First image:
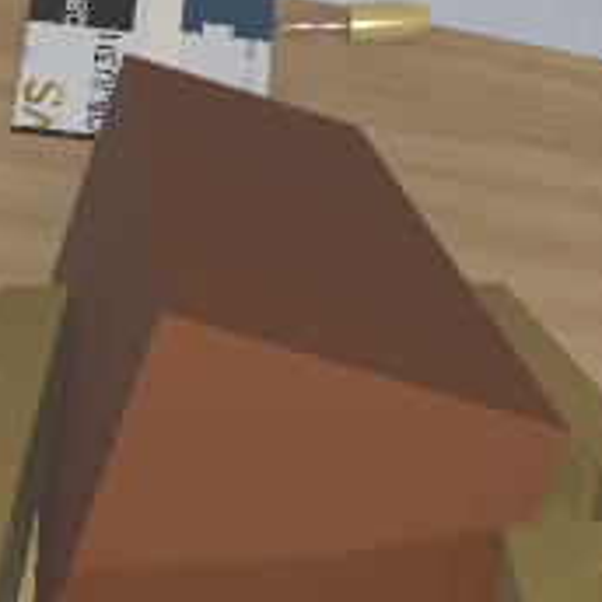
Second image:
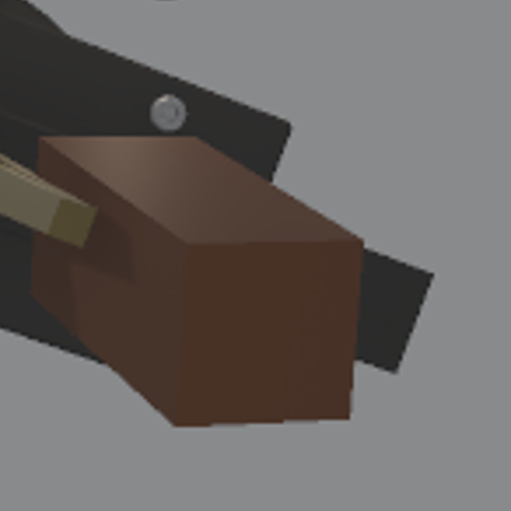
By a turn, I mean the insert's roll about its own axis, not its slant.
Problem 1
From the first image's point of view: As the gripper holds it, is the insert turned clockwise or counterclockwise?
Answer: Clockwise

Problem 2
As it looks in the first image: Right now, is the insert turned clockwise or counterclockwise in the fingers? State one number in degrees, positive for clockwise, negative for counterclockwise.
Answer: +20

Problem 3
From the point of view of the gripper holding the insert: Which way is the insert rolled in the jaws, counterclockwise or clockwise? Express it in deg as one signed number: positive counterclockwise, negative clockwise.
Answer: -20

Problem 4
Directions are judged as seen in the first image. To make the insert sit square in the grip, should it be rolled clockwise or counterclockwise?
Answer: Counterclockwise
